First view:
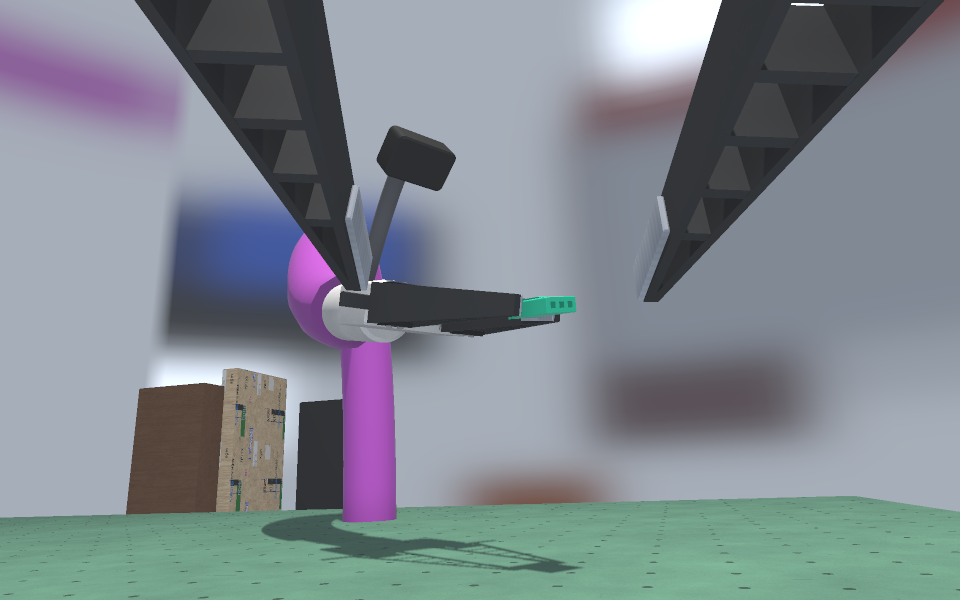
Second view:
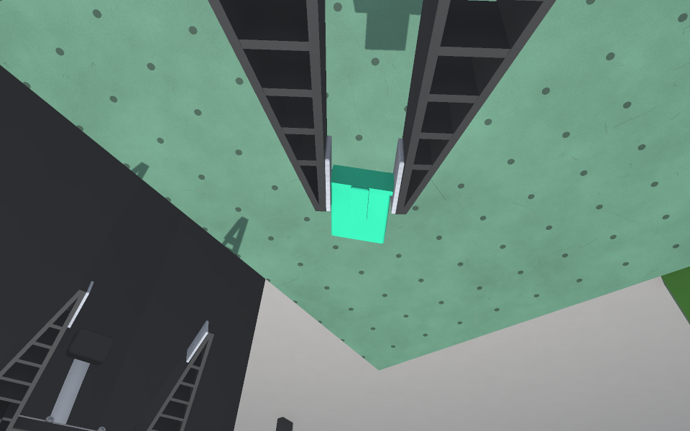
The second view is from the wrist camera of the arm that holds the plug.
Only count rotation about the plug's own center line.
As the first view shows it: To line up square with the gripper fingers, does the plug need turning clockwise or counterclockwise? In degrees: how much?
Clockwise, 9°
